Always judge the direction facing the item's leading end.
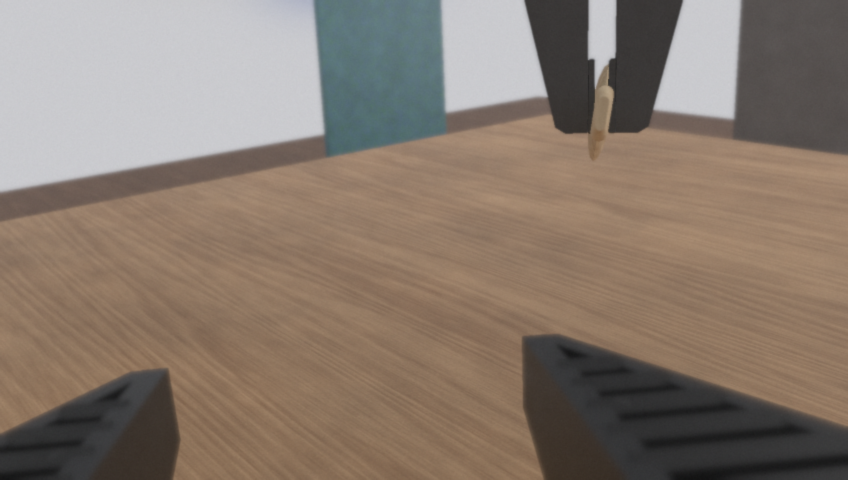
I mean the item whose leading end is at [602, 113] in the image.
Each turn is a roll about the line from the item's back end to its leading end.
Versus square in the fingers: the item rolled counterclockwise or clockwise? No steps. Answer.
clockwise
